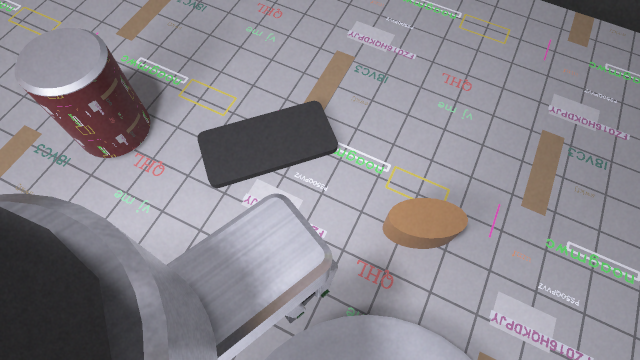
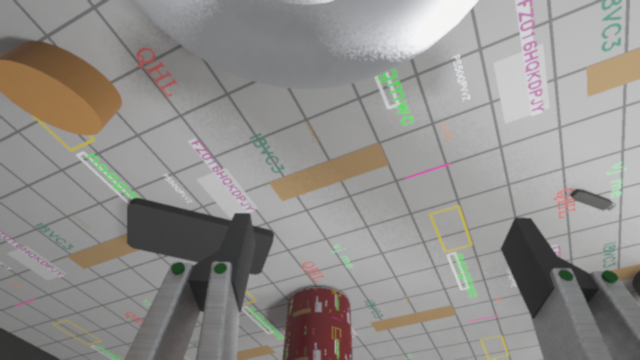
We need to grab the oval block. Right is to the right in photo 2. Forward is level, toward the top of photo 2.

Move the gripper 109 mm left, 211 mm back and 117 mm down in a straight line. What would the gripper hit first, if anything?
Nothing
